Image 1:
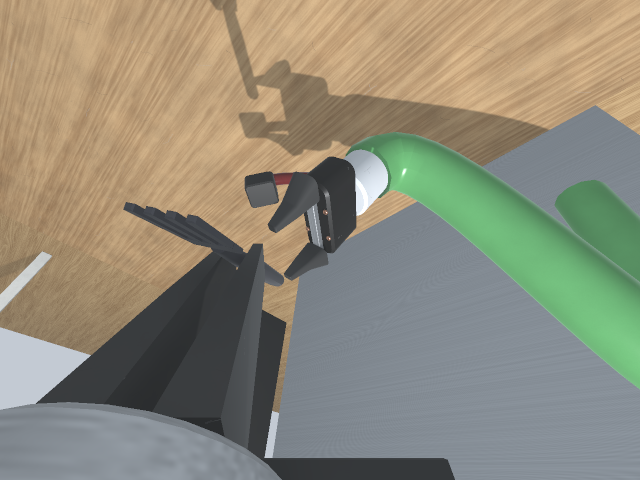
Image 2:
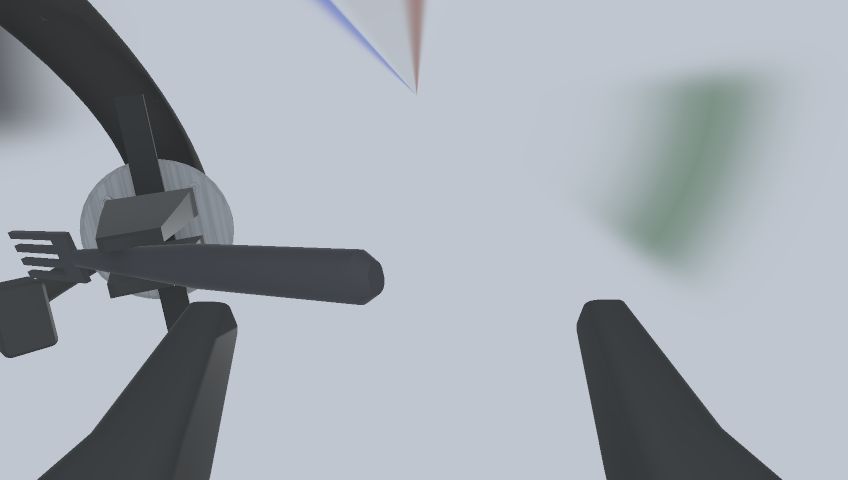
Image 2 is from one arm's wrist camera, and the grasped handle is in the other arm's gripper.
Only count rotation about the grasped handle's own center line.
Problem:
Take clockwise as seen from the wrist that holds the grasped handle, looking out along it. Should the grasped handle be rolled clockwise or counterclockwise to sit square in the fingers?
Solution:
Counterclockwise
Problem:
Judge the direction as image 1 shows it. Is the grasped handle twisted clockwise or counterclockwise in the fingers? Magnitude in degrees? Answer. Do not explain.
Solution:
Clockwise, 11 degrees
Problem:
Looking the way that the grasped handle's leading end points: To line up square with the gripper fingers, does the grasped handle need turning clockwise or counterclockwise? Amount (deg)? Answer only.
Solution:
Counterclockwise, 11 degrees
